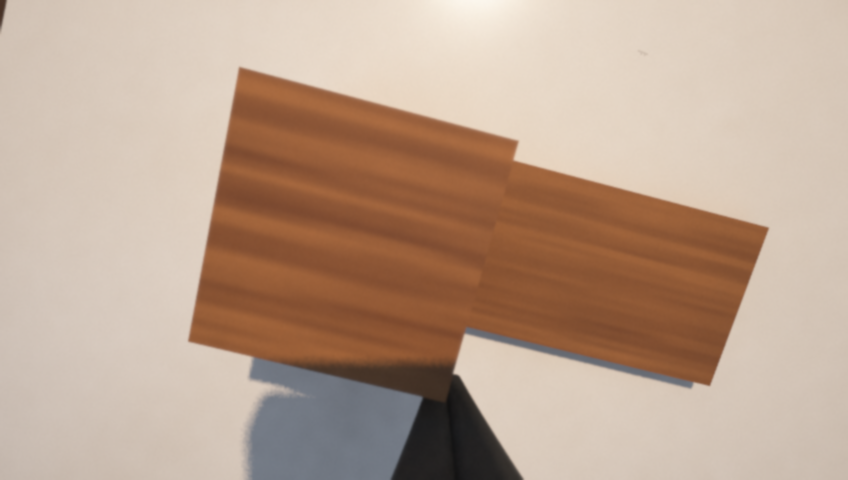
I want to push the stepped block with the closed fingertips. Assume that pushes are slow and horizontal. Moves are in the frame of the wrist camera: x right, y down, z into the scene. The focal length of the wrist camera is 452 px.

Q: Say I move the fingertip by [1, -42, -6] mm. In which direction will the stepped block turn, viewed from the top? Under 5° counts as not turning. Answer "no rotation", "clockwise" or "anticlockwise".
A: anticlockwise
